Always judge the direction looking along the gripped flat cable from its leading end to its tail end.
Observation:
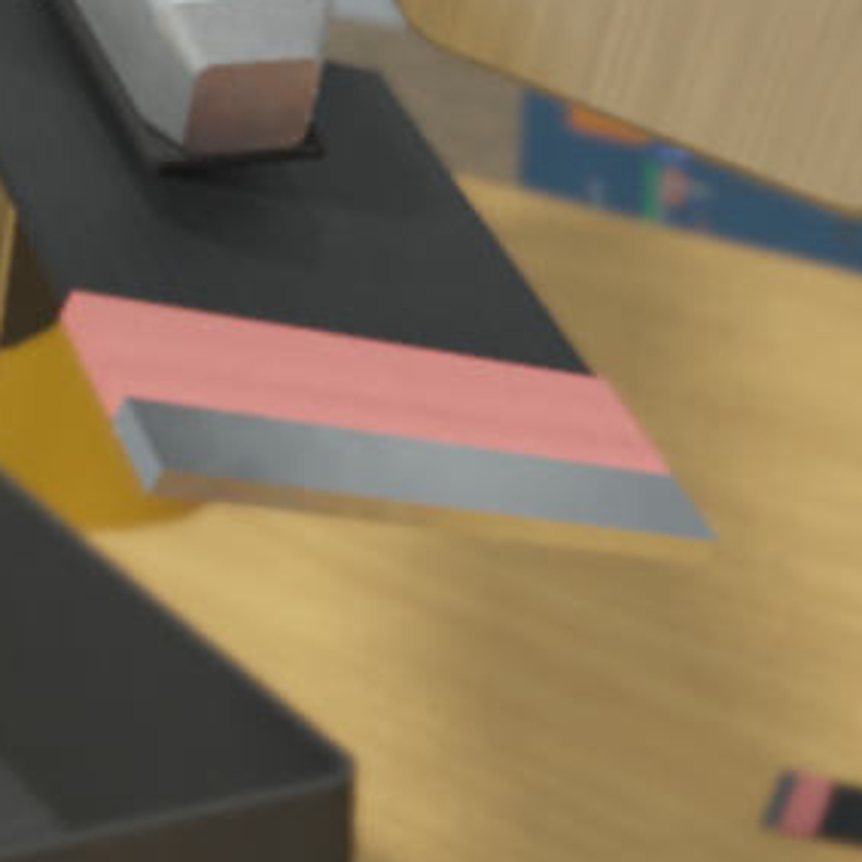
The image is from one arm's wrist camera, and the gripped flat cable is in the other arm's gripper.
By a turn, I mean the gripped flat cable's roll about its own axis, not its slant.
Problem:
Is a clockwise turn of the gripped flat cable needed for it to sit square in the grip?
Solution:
no
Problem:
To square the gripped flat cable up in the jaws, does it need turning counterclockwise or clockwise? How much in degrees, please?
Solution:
17° counterclockwise
